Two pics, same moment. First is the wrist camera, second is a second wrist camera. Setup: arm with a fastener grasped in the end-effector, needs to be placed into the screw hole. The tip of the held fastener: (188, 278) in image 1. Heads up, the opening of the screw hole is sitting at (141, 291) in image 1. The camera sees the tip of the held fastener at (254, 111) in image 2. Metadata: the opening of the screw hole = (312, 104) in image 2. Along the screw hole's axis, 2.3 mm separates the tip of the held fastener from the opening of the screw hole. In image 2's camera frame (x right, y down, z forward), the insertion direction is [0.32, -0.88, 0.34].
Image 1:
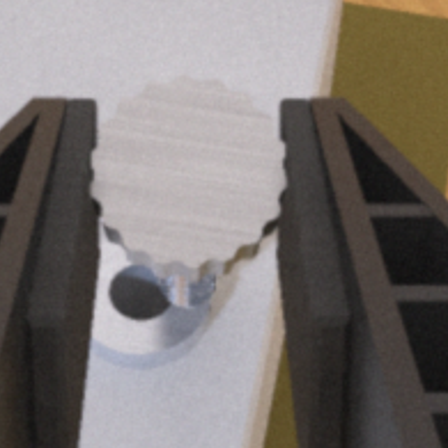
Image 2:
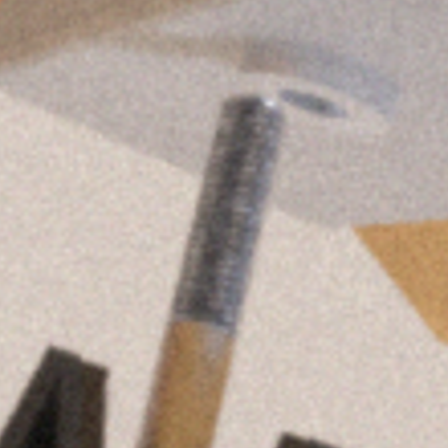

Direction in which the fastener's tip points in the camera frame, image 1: [0.00, 0.26, 0.96]
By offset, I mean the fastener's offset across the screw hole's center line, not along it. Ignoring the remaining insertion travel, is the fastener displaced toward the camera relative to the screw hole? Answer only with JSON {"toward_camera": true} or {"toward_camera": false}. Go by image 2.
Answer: {"toward_camera": true}
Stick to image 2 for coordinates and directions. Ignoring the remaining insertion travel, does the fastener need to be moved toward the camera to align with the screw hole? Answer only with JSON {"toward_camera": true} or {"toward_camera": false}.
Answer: {"toward_camera": false}
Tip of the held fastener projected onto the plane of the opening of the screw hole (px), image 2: (262, 85)
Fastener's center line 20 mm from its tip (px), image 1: (188, 234)
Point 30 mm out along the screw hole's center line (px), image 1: (135, 115)
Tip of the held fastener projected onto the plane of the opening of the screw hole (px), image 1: (188, 290)
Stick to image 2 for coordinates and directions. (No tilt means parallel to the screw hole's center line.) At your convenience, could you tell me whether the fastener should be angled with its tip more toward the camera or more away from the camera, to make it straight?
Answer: Toward
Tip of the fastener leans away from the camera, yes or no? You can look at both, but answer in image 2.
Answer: Yes
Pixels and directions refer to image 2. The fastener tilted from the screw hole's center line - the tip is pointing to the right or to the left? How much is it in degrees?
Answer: 4° left
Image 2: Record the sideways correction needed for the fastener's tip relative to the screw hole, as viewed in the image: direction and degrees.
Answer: Right, 4°
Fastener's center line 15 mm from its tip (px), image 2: (217, 267)
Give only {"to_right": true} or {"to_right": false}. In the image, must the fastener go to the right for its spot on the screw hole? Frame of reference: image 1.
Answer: {"to_right": false}
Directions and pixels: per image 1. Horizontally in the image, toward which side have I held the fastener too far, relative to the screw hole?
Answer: The right.
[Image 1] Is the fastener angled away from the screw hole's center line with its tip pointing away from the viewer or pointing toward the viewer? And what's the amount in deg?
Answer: 19° away
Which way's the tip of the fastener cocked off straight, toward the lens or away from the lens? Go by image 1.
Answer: Away
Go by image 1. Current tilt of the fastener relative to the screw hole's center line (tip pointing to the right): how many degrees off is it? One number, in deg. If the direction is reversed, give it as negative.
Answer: 1
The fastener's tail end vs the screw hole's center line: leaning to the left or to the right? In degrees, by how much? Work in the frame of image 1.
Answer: 1° left
